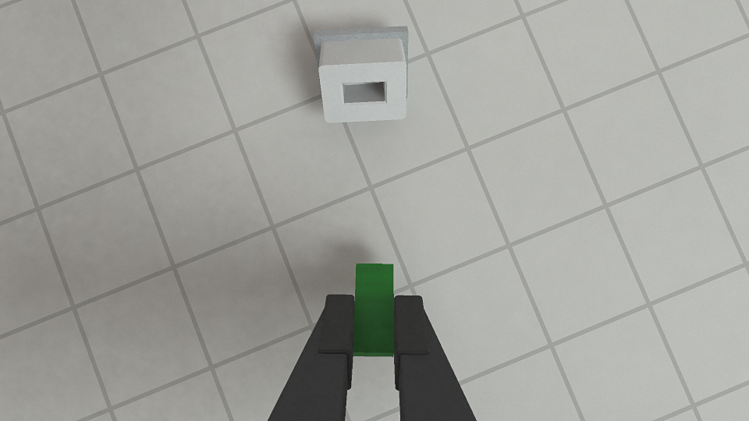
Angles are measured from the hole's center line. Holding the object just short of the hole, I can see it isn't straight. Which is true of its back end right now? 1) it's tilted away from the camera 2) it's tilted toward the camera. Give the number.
1
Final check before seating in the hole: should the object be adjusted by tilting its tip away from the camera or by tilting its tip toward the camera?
It should be adjusted by tilting its tip 18° away from the camera.
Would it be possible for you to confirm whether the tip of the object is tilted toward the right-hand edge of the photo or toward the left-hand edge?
It is tilted toward the right-hand edge.
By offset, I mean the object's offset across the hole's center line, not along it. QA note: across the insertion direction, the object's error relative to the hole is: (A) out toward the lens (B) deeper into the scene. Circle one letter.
B
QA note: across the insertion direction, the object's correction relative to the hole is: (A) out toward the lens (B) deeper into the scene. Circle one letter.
A
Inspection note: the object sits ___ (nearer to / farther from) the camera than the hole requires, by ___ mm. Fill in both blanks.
Farther from, 40.8 mm
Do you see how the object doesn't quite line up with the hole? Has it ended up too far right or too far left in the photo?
It's ended up too far right.
